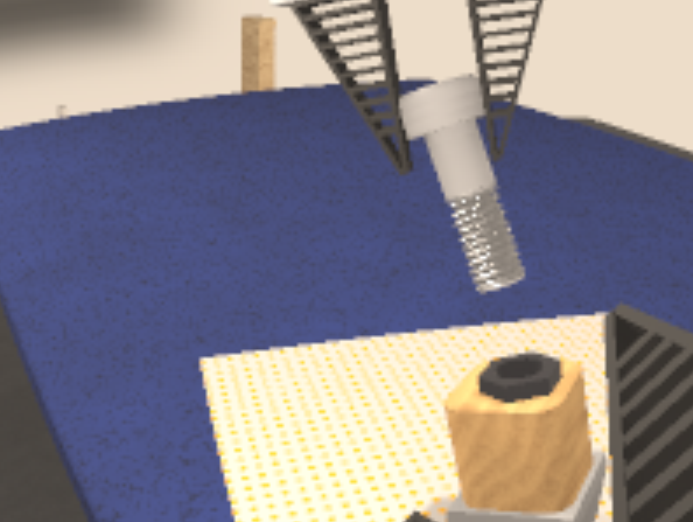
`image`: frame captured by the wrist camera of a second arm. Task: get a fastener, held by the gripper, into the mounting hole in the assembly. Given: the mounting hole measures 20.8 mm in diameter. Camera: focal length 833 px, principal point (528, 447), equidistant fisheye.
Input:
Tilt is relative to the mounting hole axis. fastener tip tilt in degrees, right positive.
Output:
9

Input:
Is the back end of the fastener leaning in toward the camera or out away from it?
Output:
away

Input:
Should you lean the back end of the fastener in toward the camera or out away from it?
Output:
toward

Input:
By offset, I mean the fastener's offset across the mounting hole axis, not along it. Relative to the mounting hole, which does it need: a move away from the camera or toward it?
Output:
away

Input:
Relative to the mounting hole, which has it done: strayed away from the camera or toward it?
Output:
toward
